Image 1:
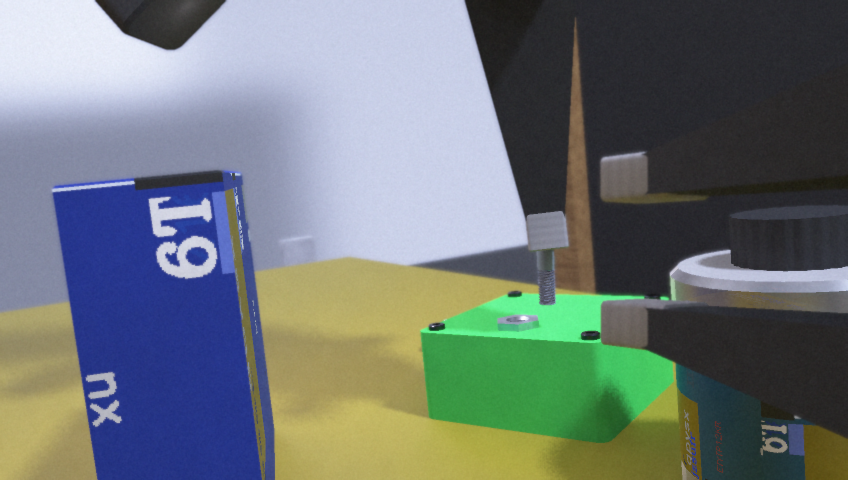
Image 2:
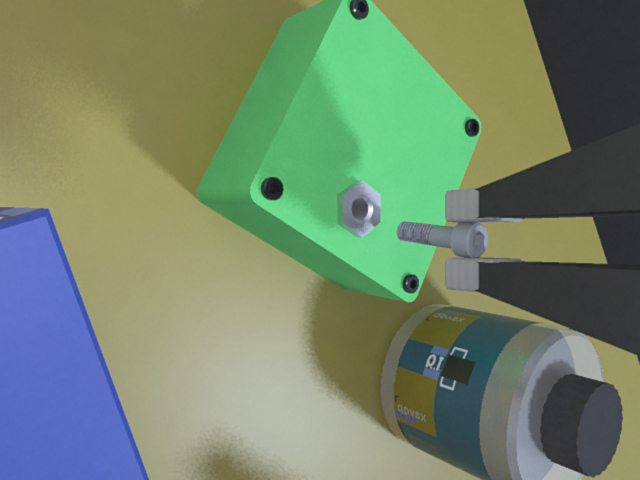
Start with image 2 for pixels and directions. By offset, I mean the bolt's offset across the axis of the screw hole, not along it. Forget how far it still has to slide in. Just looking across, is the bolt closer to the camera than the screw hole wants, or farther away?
farther away
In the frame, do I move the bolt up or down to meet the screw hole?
up
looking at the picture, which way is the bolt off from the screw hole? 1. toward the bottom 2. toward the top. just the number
1
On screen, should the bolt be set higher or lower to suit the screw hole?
higher
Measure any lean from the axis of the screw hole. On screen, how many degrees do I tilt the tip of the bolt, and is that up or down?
3°, down
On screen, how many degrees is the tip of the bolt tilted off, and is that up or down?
3°, up
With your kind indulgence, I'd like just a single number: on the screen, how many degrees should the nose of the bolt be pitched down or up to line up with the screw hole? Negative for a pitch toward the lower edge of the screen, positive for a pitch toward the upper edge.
-3°
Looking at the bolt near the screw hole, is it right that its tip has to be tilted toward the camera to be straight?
No
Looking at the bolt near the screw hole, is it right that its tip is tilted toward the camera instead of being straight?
Yes
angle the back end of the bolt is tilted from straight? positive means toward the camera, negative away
-2°
